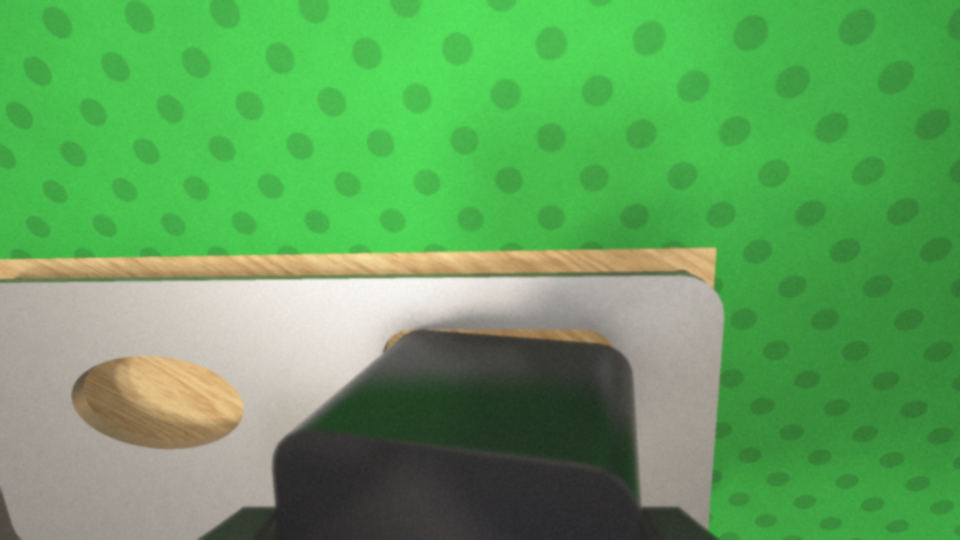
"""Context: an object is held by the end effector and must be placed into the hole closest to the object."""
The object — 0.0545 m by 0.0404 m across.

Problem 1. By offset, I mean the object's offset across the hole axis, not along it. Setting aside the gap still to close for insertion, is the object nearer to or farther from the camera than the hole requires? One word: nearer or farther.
nearer
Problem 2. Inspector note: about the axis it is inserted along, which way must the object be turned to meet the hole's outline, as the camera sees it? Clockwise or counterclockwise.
counterclockwise
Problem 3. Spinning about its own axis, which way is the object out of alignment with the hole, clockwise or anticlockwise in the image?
It's out clockwise.
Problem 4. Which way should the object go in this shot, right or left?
It should go left.
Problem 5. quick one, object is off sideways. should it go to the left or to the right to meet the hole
to the left
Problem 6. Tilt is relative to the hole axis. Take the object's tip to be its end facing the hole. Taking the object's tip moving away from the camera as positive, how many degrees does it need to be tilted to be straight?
-2.3°
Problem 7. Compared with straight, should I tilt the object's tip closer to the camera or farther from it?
Closer to the camera.
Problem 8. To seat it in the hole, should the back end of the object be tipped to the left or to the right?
right
